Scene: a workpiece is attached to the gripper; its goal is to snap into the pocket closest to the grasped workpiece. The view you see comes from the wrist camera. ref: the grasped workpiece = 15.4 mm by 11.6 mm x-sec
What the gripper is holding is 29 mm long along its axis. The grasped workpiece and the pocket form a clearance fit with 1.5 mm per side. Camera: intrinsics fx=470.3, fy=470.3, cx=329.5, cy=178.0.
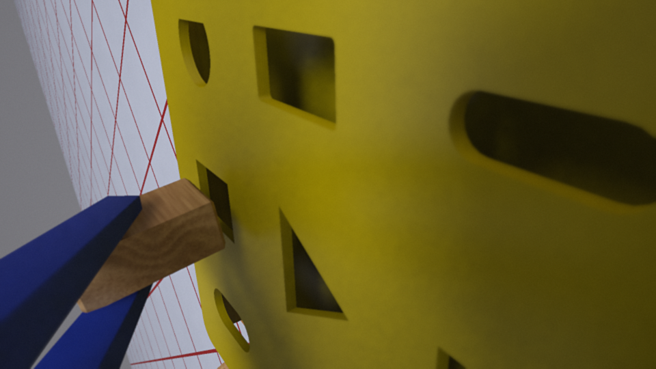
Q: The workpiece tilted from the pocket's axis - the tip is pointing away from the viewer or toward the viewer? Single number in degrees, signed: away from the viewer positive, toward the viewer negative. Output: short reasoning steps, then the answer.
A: Tip at (207, 210)
10 mm back along its center line: (163, 229)
If it were straight, that would be at (161, 224)
The difference has a component of 0.6 px away from the viewer
At about 0.97 px/mm, that's 0.6 / 0.97 = 0.6 mm
Its rear end leans asin(0.6 / 10) = 3° that way, so its tip points toward the viewer
So: -3
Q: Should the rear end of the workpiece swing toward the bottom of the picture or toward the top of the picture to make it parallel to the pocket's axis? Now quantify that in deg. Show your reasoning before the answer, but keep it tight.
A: Tip at (207, 210)
10 mm back along its center line: (163, 229)
If it were straight, that would be at (161, 224)
The difference has a component of 5.9 px toward the bottom of the picture
At about 4.79 px/mm, that's 5.9 / 4.79 = 1.2 mm
Its rear end leans asin(1.2 / 10) = 7° that way, so its tip points toward the top of the picture
So: Up, 7 degrees
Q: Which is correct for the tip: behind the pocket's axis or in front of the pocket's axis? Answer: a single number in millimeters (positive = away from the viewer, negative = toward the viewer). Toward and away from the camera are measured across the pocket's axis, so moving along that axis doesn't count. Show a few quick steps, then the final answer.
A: Tip at (207, 210), pocket at (214, 200)
Gap along the axis ≈ 3.6 mm
Pushed straight in, it lands at (222, 206)
Its miss has a component of 6.0 px toward the viewer
Scale that way ≈ 1.38 px/mm
Offset = 6.0 / 1.38 = 4.3 mm
So: -4.3
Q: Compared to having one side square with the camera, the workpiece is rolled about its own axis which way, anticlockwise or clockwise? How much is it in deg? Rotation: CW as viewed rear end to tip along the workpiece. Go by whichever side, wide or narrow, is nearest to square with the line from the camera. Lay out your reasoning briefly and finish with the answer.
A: Across its tip, its midline runs from (201, 190) to (213, 229)
Square to the camera, that would run from (197, 189) to (216, 231)
So it's rolled about 29° clockwise
So: Clockwise, 29 degrees
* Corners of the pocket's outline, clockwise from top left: (195, 159), (227, 184), (234, 244), (203, 213)
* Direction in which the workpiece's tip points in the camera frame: [0.81, -0.37, 0.46]
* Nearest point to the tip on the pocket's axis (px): (199, 204)
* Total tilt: 8 degrees
